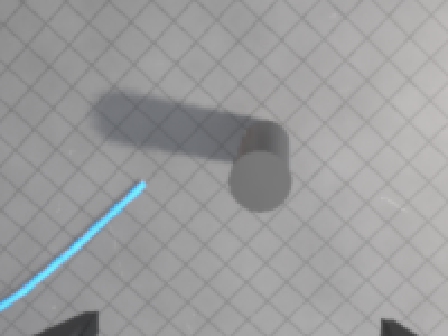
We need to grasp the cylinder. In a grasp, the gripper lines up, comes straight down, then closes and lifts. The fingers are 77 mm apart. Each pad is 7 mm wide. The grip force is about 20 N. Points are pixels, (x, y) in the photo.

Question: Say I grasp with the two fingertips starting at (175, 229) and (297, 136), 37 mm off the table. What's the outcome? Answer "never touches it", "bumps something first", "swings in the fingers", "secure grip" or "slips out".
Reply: secure grip
